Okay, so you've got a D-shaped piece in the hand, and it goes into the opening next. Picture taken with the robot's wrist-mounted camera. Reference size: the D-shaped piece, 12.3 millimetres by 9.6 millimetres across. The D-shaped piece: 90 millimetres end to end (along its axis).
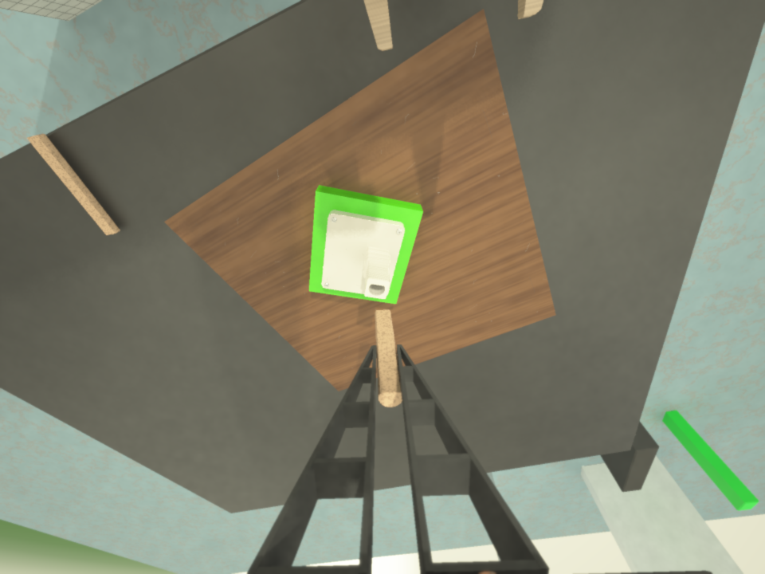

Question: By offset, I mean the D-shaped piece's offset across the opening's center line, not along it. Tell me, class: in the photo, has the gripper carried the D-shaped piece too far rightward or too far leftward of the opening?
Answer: It has carried it too far rightward.
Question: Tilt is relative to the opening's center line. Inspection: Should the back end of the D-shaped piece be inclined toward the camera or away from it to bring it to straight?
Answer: The back end should be inclined 13° away from the camera.
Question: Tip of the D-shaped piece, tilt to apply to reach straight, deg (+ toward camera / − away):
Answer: 13°
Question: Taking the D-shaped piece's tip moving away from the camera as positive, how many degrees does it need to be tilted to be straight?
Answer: -13°
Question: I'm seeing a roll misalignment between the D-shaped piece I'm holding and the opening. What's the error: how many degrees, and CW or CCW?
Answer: 14° CCW
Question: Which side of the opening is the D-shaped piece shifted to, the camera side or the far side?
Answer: The far side, 2.5 mm.
